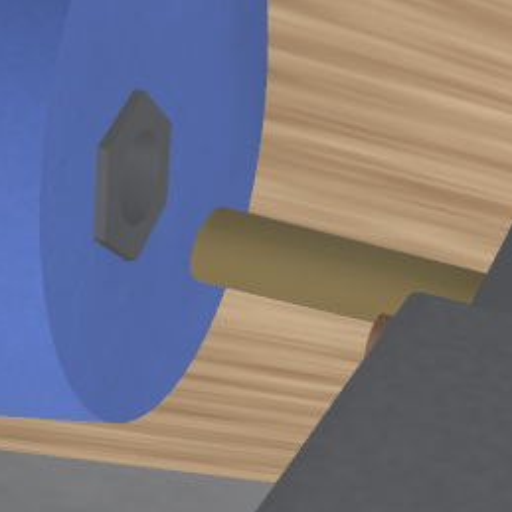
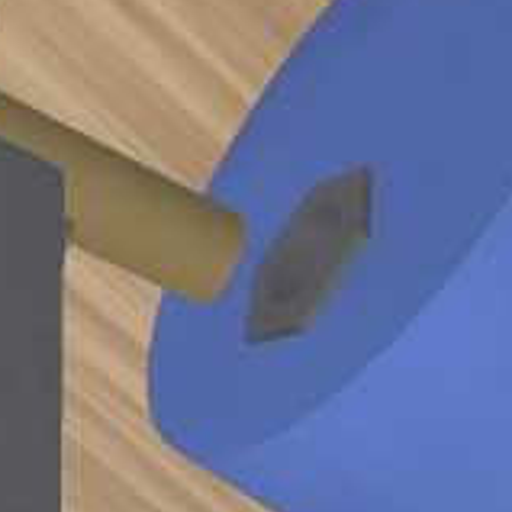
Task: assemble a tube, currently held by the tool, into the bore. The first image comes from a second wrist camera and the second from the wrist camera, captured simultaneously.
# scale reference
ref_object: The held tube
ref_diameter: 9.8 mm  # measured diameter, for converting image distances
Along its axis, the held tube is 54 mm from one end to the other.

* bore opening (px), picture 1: (140, 177)
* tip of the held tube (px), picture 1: (212, 244)
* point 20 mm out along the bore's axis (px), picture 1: (315, 201)
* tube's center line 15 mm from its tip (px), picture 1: (338, 275)
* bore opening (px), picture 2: (304, 251)
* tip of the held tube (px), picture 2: (215, 257)
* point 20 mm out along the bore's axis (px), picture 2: (155, 150)
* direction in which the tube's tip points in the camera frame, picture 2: [0.79, 0.48, 0.38]
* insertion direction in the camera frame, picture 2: [0.78, 0.58, 0.22]
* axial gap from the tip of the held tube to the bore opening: 0.011 m
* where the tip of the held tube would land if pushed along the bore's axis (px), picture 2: (298, 313)
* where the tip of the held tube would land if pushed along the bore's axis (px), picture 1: (110, 231)
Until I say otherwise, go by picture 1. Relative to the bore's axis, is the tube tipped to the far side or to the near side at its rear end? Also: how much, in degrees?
near side, 7°
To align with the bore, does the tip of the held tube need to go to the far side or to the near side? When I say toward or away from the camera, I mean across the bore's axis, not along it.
far side
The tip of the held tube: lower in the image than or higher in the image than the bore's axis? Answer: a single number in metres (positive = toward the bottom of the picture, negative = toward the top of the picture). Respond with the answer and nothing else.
+0.007
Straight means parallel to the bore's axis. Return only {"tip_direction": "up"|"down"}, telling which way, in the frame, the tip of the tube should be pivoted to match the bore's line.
{"tip_direction": "down"}
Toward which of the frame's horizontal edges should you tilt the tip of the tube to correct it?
Toward the bottom edge
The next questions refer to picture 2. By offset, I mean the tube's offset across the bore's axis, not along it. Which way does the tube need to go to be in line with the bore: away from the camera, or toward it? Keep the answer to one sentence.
It needs to go away from the camera.
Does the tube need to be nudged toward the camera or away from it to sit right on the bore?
Away from it
